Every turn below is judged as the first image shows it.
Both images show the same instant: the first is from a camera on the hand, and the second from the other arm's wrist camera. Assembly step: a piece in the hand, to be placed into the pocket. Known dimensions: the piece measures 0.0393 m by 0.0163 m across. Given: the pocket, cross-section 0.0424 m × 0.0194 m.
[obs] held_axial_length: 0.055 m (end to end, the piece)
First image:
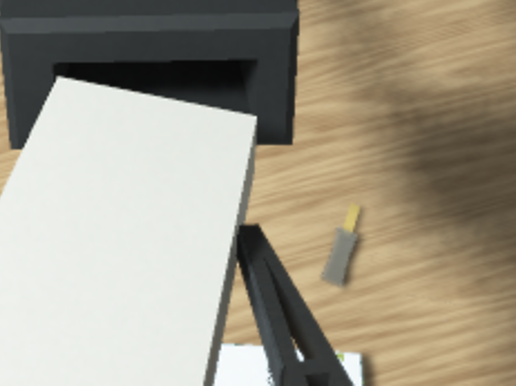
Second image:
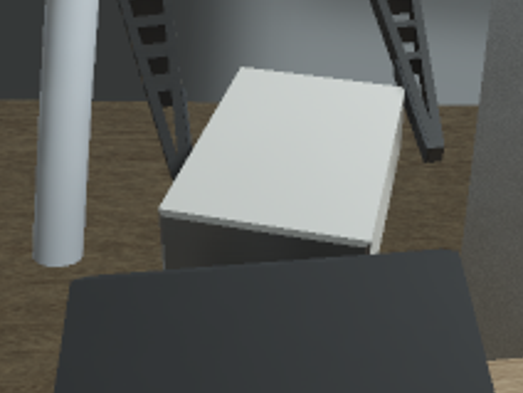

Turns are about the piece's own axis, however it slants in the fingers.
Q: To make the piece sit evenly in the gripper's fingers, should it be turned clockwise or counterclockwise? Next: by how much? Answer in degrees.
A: 4° clockwise
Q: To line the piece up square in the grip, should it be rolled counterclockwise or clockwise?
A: Clockwise
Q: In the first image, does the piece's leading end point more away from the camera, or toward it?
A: Away
